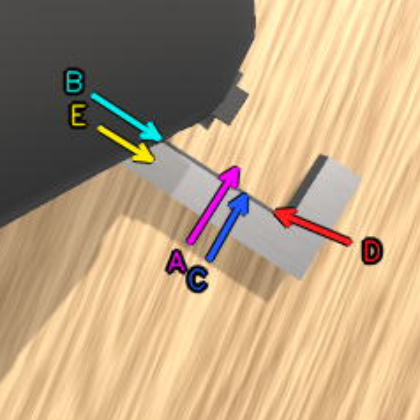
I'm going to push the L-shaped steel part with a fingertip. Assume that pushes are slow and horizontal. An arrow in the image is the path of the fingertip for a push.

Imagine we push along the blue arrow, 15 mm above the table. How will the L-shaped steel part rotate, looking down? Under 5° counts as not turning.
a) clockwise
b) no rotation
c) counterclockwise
b
